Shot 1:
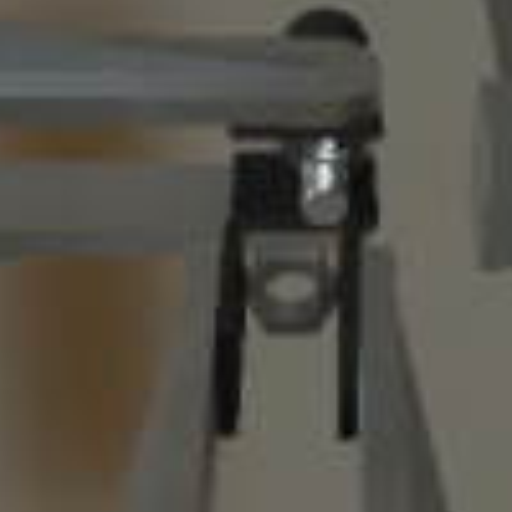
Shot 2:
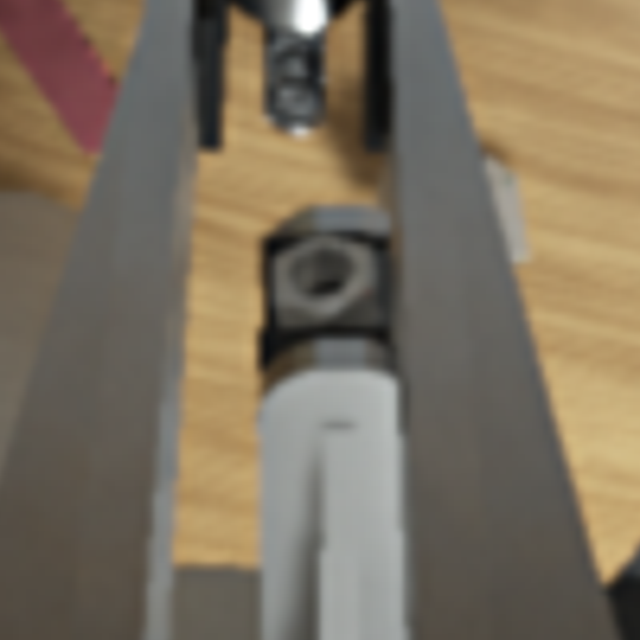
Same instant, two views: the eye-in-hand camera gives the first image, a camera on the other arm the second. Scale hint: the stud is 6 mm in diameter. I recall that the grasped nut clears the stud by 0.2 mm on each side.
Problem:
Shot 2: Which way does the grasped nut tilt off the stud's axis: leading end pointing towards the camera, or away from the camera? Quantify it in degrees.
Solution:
Towards, 3°
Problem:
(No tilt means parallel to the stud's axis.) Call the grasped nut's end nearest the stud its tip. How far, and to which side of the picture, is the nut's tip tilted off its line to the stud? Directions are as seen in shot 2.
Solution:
9° to the left
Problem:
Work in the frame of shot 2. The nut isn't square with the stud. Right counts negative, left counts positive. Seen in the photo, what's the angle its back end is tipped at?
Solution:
-9°
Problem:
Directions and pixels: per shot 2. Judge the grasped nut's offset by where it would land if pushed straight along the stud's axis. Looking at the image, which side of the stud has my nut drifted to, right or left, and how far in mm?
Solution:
Right, 2.4 mm
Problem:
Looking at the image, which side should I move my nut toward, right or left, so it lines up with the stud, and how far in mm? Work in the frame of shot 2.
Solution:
Left, 2.4 mm
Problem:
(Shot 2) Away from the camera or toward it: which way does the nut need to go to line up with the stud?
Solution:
away
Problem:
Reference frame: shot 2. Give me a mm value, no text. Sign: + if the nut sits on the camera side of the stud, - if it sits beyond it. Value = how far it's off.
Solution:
3.8
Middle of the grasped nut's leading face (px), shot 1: (290, 277)
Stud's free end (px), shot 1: (324, 208)
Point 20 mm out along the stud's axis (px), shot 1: (323, 309)
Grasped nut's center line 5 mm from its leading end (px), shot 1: (292, 298)
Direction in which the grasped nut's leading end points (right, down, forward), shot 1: [-0.04, -0.39, 0.92]
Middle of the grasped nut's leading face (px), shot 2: (321, 272)
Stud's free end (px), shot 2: (295, 114)
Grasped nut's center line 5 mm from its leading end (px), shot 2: (329, 305)
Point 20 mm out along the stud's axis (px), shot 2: (296, 265)
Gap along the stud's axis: 17.1 mm
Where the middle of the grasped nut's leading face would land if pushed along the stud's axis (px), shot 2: (321, 141)
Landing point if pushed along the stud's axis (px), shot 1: (294, 191)
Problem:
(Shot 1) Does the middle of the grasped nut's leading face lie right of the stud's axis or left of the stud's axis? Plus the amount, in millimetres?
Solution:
Left, 3.8 mm
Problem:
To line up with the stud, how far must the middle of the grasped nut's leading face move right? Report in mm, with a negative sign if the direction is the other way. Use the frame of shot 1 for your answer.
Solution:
3.8
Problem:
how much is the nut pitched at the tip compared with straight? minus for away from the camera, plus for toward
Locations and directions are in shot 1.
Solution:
-9°
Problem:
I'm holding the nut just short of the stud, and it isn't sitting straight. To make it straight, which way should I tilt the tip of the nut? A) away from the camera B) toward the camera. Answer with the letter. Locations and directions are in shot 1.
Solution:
B
